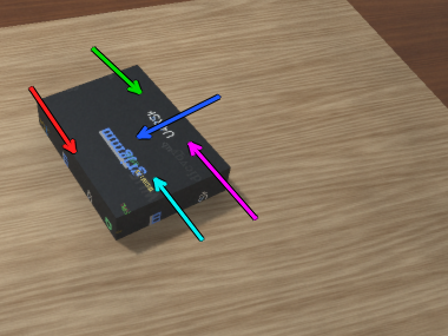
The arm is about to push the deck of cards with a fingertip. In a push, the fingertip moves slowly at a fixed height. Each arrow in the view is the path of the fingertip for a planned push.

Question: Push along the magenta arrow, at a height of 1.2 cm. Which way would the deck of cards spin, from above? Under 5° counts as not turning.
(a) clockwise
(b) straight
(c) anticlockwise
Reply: c
